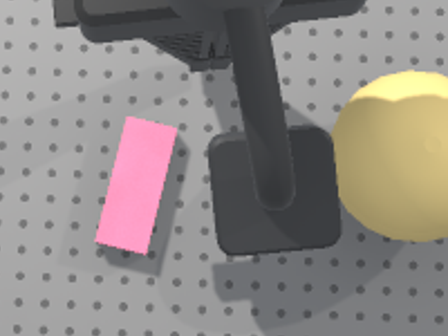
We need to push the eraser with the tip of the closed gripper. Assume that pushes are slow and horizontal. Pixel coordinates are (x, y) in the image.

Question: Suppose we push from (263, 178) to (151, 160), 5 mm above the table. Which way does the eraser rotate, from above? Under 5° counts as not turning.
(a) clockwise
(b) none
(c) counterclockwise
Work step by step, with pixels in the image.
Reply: In the image, it goes mostly left.
The center of mass is at (136, 186).
The push's line passes above the center of mass.
Pushing left, above the center of mass, turns it counterclockwise.
Answer: c
